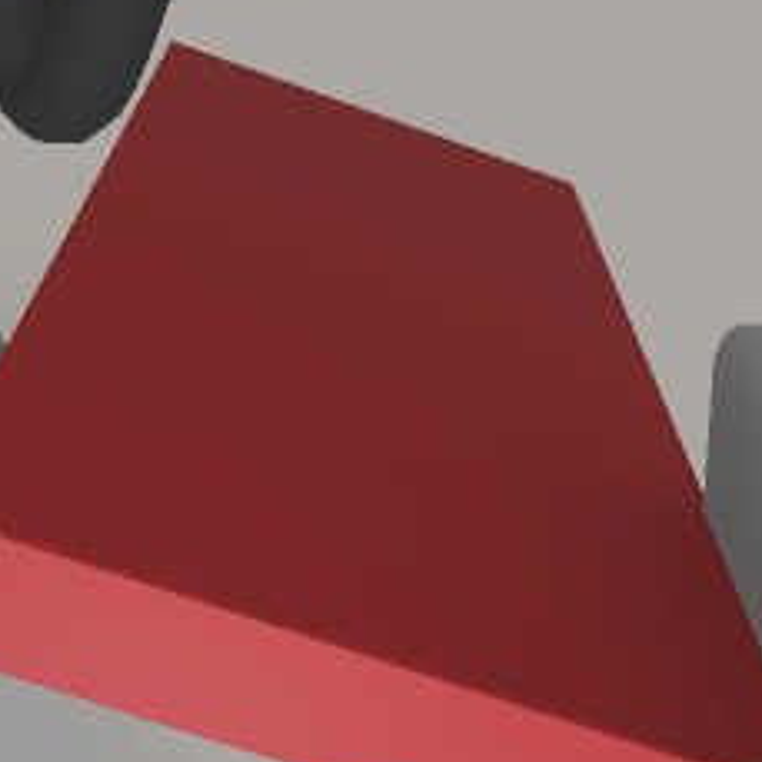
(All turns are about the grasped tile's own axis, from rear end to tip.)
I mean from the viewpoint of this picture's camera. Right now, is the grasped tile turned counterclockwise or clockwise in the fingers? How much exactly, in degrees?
Clockwise, 20 degrees
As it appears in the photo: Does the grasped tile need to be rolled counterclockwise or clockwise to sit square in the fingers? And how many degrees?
Counterclockwise, 20 degrees
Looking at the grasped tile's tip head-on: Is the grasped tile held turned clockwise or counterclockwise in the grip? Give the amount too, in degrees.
Counterclockwise, 20 degrees
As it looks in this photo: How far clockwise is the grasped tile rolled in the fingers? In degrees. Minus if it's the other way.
20
